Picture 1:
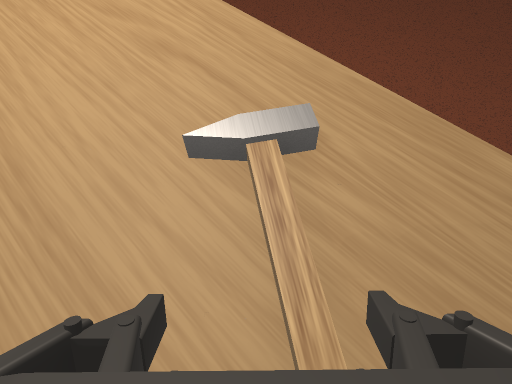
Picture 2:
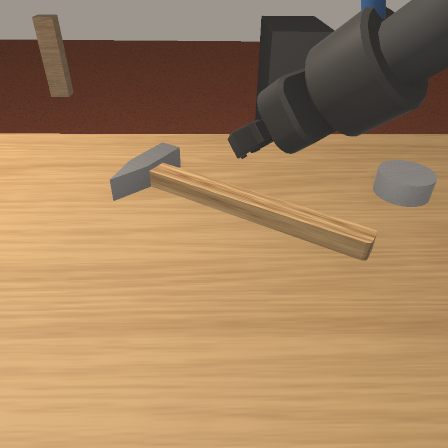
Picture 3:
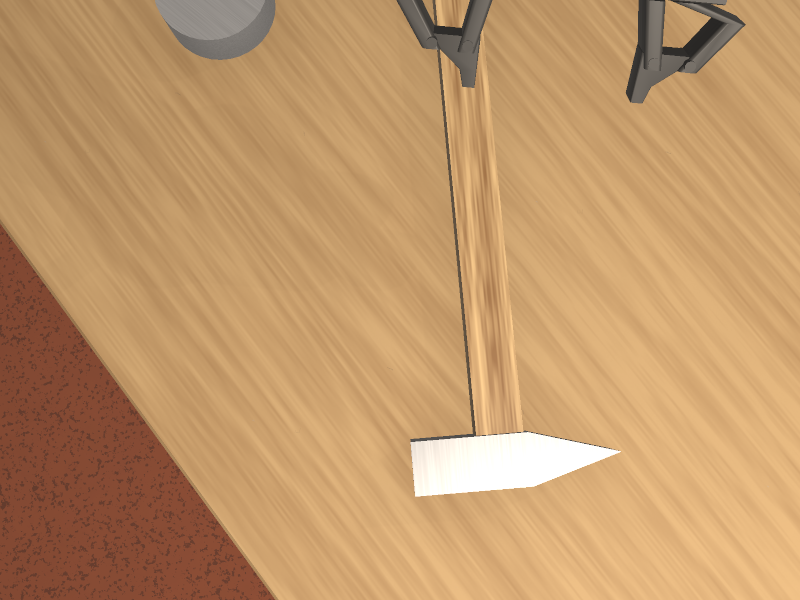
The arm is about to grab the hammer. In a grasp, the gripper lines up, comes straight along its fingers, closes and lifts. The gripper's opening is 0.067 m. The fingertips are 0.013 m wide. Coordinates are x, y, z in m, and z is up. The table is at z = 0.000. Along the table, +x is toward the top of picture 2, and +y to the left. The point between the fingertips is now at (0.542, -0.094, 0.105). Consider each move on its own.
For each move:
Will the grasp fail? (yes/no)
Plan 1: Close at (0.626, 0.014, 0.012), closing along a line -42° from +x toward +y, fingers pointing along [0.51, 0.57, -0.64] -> no
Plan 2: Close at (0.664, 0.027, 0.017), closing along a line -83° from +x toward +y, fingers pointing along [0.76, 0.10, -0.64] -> yes
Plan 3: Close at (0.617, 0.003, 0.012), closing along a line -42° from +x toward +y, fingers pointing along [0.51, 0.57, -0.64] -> no
